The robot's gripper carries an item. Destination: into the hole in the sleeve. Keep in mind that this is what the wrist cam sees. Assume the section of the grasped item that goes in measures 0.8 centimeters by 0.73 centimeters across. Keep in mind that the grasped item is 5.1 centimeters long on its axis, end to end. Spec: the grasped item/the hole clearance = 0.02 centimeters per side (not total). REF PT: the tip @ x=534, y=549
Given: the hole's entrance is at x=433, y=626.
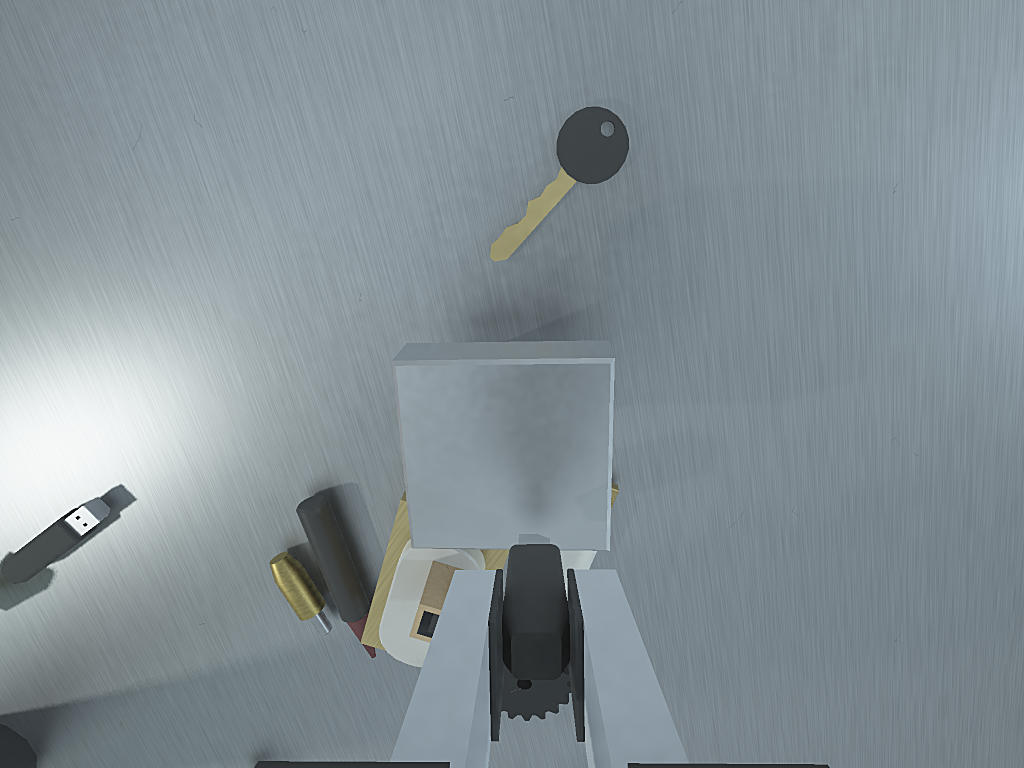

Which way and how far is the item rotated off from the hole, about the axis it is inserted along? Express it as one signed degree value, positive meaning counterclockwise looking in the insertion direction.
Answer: +19.1°
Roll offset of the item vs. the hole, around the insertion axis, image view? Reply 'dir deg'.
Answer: ccw 19.1
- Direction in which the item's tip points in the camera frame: [0.04, -0.08, 1.00]
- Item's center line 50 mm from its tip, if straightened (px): x=524, y=727
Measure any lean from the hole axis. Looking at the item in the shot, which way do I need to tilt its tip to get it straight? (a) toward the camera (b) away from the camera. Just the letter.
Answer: a
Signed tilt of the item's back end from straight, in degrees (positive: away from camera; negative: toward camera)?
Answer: -16.0°
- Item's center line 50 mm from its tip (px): x=536, y=653
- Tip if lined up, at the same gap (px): x=427, y=649
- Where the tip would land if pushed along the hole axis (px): x=535, y=529
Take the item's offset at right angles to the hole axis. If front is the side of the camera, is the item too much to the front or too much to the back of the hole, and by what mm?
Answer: Too much to the front, 36.1 mm.
